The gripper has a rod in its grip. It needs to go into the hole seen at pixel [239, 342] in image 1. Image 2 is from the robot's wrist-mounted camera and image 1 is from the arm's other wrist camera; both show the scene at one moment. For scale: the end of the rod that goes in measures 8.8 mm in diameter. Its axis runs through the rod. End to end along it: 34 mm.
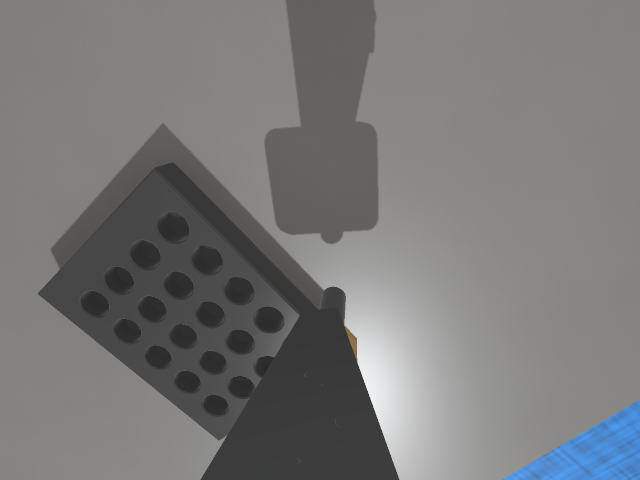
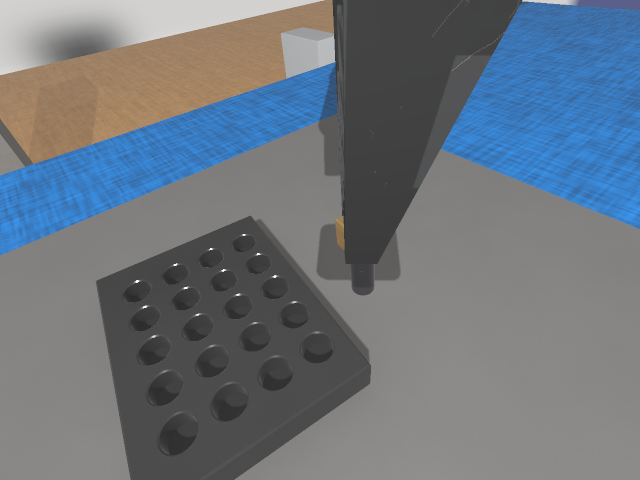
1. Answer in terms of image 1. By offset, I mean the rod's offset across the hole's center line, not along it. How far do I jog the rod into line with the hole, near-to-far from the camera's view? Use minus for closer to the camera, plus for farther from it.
+33 mm

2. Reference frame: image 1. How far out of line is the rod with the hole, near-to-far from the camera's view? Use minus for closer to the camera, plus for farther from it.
-33 mm

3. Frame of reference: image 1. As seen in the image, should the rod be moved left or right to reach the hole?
Left

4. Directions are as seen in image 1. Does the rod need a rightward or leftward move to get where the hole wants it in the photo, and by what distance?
Leftward, 30 mm

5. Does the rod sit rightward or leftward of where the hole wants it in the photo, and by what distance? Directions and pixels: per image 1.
Rightward, 30 mm
